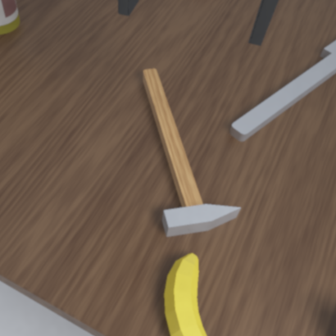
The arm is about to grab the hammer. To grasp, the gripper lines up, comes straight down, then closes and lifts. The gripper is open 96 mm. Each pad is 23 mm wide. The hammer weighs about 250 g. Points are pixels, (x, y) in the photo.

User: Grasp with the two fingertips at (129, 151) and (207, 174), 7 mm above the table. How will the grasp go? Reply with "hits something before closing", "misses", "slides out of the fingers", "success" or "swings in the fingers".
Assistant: success
